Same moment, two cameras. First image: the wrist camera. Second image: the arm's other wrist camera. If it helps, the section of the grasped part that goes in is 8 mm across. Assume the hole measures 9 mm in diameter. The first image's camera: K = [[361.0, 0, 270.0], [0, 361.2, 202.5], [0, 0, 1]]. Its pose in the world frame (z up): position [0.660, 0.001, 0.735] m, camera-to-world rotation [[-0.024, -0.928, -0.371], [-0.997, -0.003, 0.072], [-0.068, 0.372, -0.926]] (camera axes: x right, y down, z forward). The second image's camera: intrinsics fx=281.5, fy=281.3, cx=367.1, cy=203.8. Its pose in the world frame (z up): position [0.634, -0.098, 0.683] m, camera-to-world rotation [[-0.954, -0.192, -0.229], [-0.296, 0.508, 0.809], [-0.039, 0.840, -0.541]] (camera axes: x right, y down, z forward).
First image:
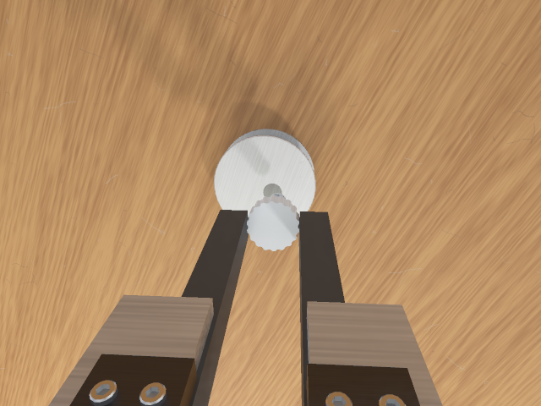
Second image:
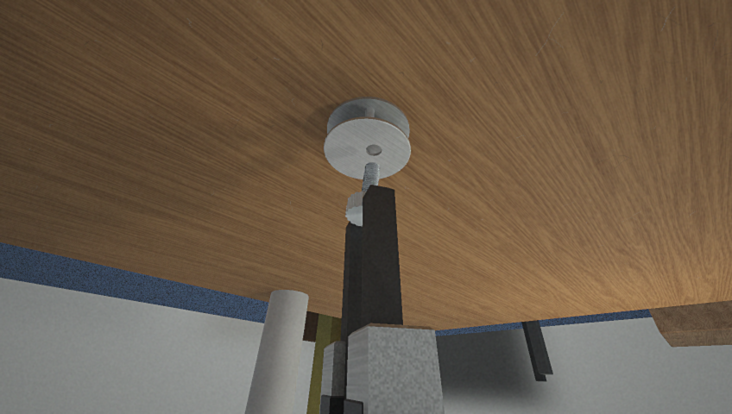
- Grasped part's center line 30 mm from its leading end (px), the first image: [272, 226]

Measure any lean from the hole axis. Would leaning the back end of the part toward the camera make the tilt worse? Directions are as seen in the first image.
Yes
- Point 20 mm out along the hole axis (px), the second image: [372, 178]
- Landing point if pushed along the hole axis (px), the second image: [373, 145]
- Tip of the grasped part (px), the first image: [277, 201]

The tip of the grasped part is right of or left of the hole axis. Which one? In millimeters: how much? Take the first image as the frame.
Right, 3.0 mm

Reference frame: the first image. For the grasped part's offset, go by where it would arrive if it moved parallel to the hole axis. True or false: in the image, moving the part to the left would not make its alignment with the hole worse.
True
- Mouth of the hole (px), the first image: [272, 192]
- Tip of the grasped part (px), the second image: [372, 166]
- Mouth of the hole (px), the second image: [373, 150]
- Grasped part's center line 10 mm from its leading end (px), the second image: [370, 181]
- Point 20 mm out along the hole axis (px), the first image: [269, 208]
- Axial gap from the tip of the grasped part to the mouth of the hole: 14.9 mm
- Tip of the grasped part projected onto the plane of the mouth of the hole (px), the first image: [279, 189]

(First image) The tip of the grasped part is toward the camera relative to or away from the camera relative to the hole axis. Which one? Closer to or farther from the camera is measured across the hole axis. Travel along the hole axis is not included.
Toward

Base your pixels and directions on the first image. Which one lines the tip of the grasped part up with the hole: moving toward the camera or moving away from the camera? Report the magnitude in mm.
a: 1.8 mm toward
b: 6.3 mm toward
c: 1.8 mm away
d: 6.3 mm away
c
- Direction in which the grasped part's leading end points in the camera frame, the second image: [0.11, -0.83, 0.55]

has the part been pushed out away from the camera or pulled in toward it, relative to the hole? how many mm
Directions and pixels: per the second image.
pulled in toward the camera, 3.5 mm

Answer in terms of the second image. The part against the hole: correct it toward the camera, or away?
away
